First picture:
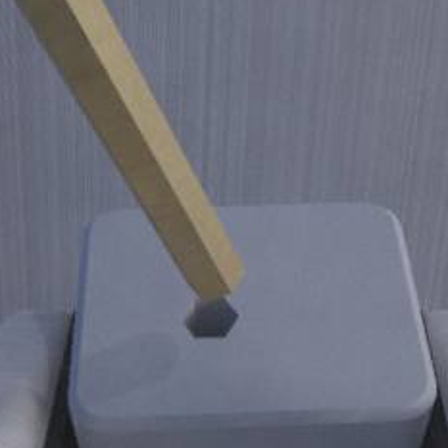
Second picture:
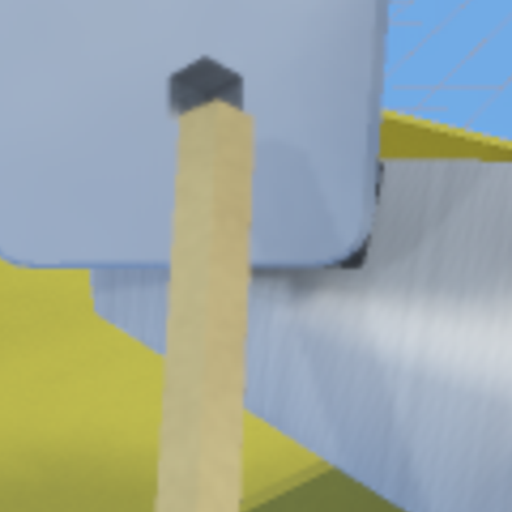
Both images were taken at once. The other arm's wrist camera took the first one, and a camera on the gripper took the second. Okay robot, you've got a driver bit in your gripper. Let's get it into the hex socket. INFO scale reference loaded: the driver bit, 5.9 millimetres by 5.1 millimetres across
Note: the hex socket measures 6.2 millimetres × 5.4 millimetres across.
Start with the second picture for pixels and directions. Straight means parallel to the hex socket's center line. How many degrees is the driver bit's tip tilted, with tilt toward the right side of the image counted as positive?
3.1°
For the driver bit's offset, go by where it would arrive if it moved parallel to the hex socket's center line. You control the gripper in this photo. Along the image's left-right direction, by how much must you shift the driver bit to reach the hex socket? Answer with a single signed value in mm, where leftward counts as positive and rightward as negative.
+0.8 mm
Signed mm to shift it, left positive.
0.8 mm
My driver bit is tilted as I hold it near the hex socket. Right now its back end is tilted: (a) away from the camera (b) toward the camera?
a
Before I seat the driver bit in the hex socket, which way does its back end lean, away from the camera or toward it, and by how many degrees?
Away from the camera, by 20.0 degrees.
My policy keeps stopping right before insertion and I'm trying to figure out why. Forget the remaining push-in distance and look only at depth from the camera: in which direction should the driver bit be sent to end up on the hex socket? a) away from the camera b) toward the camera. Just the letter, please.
a
